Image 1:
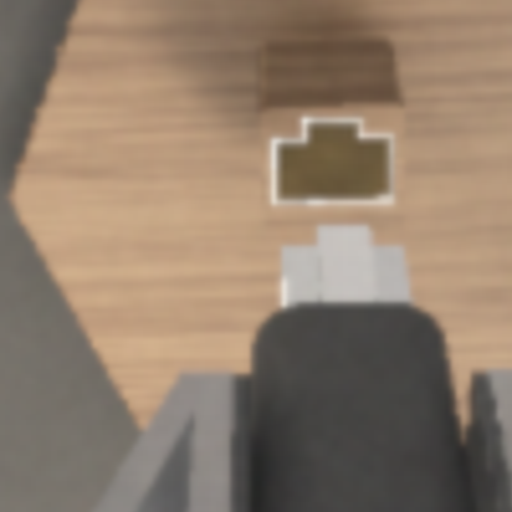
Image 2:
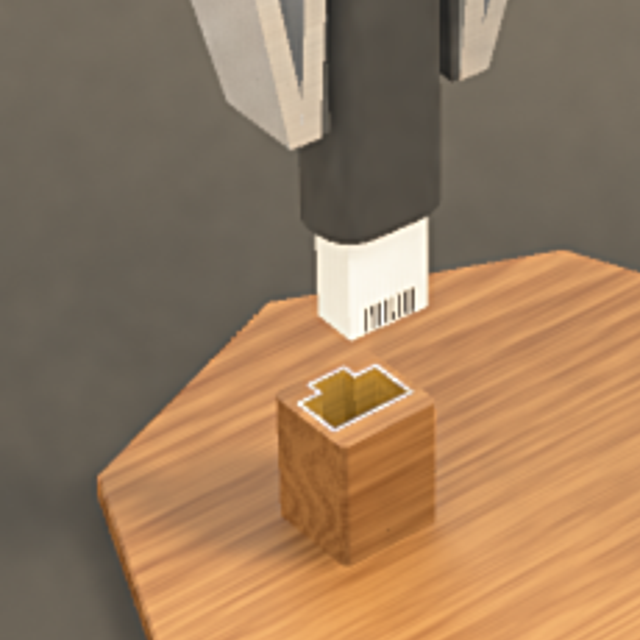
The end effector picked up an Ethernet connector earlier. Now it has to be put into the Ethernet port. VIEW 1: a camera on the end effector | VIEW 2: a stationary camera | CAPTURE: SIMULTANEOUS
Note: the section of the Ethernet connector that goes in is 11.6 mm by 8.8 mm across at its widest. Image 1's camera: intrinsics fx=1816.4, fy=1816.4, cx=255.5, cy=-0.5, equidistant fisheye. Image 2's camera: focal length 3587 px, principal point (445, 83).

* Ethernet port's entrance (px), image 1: (333, 170)
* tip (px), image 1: (341, 274)
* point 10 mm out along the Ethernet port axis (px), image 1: (337, 213)
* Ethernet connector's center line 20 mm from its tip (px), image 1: (351, 383)
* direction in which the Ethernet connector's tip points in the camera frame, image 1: [0.00, -0.34, 0.94]
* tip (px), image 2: (373, 312)
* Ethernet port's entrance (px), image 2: (355, 398)
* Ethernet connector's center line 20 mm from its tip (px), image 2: (370, 175)
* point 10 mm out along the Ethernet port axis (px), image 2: (353, 333)
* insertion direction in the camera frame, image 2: [0.01, 0.84, 0.53]
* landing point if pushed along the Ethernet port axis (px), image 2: (375, 412)
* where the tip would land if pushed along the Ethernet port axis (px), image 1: (335, 204)
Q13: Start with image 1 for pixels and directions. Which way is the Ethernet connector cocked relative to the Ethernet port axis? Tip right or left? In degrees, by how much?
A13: 0°
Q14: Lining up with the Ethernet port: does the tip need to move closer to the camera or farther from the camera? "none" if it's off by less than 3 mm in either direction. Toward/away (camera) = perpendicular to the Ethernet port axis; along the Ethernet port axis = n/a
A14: closer
